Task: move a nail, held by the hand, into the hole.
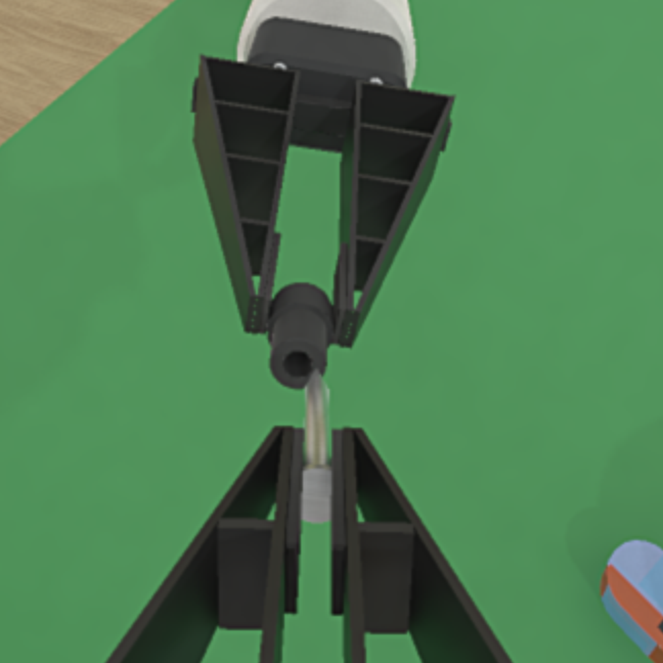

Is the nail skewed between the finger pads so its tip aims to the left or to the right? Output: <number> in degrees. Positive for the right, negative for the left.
-1
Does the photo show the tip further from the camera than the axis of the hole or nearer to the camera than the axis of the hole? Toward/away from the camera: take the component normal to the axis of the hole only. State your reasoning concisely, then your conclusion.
Tip at [316, 370], hole at [297, 365]
Gap along the axis ≈ 7.5 mm
Pushed straight in, it lands at [316, 350]
Its miss has a component of 15.0 px nearer to the camera
Scale that way ≈ 4.12 px/mm
Offset = 15.0 / 4.12 = 3.6 mm
Answer: nearer
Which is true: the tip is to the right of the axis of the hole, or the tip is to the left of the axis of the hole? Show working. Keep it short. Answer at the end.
Tip at [316, 370], hole at [297, 365]
Gap along the axis ≈ 7.5 mm
Pushed straight in, it lands at [316, 350]
Its miss has a component of 18.1 px to the right
Scale that way ≈ 4.6 px/mm
Offset = 18.1 / 4.6 = 3.9 mm
Answer: right
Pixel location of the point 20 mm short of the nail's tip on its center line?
[316, 432]
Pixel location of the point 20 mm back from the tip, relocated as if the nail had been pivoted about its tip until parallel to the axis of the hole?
[315, 434]
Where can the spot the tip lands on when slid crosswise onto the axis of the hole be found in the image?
[296, 385]
